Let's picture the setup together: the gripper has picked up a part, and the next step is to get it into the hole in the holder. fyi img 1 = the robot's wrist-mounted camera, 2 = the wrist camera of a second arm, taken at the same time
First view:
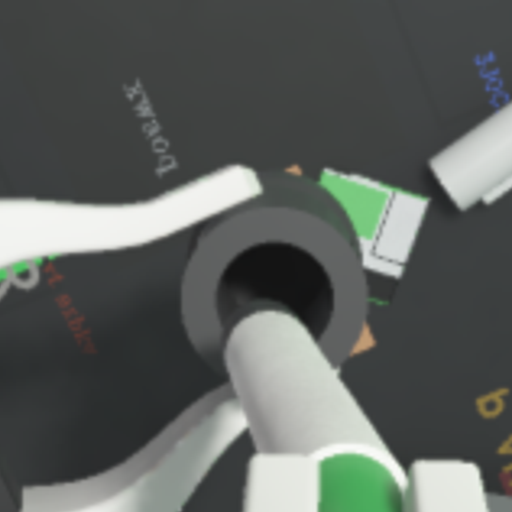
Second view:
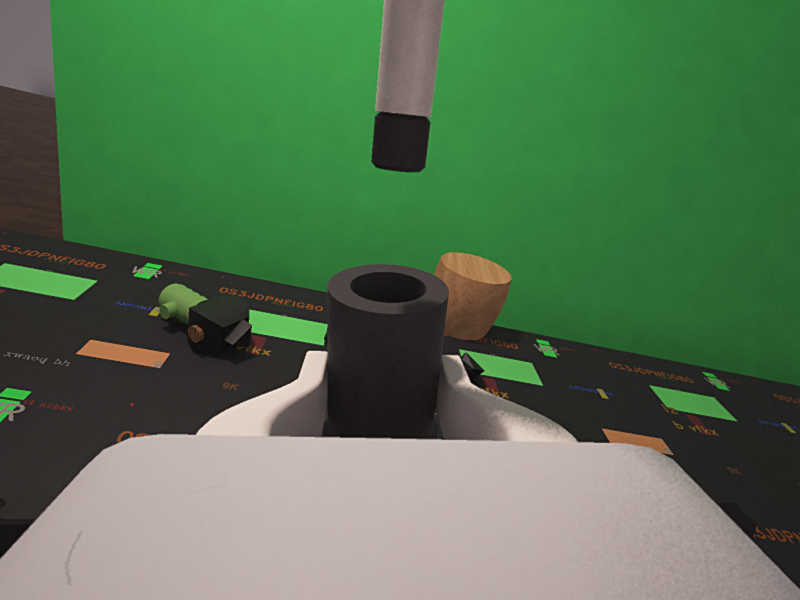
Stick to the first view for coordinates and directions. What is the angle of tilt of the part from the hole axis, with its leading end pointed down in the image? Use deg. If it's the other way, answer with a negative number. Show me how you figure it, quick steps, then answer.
Leading end at (261, 339)
50 mm back along its center line: (303, 420)
If it were straight, that would be at (257, 418)
The difference has a component of 3.2 px down in the image
At about 8.95 px/mm, that's 3.2 / 8.95 = 0.4 mm
Its rear end leans asin(0.4 / 50) = 0° that way
=> 0

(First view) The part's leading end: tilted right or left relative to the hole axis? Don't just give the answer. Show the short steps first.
Leading end at (261, 339)
50 mm back along its center line: (303, 420)
If it were straight, that would be at (257, 418)
The difference has a component of 45.3 px right
At about 9.17 px/mm, that's 45.3 / 9.17 = 4.9 mm
Its rear end leans asin(4.9 / 50) = 6° that way, so its leading end points left
=> left

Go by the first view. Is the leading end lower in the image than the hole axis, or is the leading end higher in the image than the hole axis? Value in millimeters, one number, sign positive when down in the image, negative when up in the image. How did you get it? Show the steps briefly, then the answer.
Leading end at (261, 339), hole at (274, 300)
Gap along the axis ≈ 28.5 mm
Pushed straight in, it lands at (263, 308)
Its miss has a component of 8.1 px down in the image
Scale that way ≈ 6.28 px/mm
Offset = 8.1 / 6.28 = 1.3 mm
=> 1.3

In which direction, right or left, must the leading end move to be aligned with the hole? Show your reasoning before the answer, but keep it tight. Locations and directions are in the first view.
Leading end at (261, 339), hole at (274, 300)
Gap along the axis ≈ 28.5 mm
Pushed straight in, it lands at (263, 308)
Its miss has a component of 11.6 px left
Scale that way ≈ 6.37 px/mm
Offset = 11.6 / 6.37 = 1.8 mm
=> right
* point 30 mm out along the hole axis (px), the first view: (274, 332)
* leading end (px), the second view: (397, 169)
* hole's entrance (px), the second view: (388, 286)
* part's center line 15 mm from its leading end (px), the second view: (405, 94)
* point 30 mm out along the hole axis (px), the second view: (395, 160)
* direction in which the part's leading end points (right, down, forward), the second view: [-0.10, 0.93, 0.34]
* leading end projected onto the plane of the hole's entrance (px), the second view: (390, 290)
